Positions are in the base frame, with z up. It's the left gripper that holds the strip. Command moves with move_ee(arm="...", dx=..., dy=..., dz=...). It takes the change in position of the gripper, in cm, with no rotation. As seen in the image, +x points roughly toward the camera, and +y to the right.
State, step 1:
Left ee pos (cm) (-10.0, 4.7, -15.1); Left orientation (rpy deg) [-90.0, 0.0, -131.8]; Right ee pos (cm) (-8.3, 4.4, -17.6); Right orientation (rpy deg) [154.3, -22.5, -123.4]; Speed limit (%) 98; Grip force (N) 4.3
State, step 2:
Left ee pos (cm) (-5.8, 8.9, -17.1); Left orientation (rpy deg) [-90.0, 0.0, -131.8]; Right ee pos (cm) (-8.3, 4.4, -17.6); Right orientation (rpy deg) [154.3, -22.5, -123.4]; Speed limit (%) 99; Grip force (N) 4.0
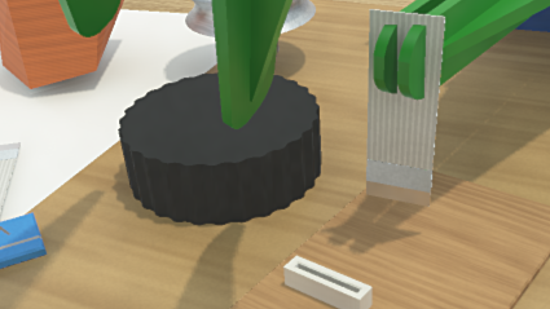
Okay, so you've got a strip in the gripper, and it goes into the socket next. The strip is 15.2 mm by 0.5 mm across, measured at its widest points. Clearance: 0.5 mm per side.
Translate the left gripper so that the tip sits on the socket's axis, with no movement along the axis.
move_ee(arm="left", dx=2.2, dy=-2.0, dz=0.0)

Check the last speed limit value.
99%
